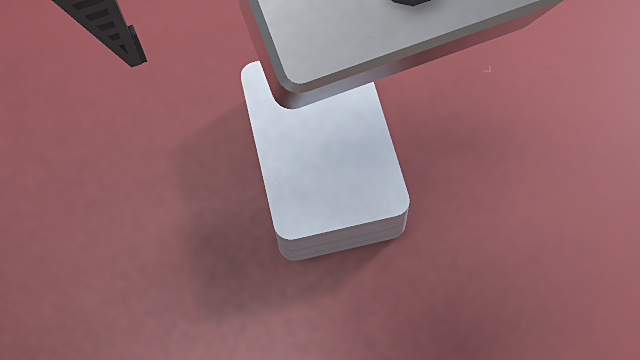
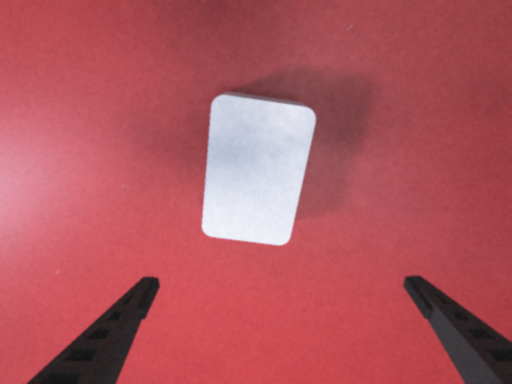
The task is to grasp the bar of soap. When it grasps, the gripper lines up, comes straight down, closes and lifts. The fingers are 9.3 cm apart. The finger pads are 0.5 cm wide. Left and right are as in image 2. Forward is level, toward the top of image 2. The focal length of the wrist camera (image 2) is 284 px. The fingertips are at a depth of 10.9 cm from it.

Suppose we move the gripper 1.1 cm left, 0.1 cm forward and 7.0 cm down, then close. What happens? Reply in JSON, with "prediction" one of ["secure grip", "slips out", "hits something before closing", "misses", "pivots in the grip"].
{"prediction": "misses"}
